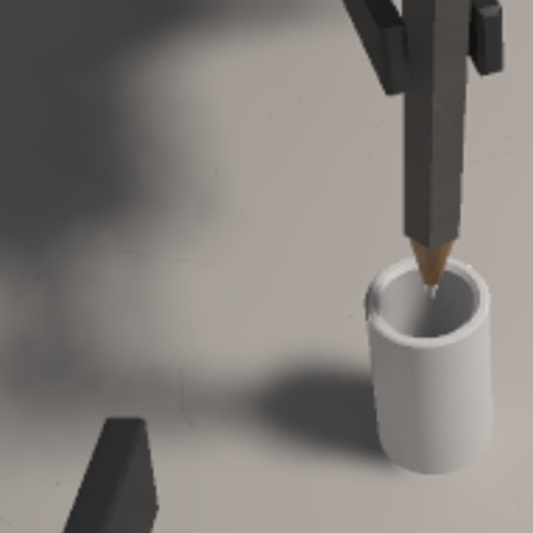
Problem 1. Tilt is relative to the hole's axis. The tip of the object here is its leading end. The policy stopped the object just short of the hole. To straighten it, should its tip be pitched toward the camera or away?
Its tip should be pitched toward the camera.
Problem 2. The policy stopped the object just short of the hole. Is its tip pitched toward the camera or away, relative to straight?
Its tip is pitched away from the camera.
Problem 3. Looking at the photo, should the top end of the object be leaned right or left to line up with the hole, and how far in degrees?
Left, 3°
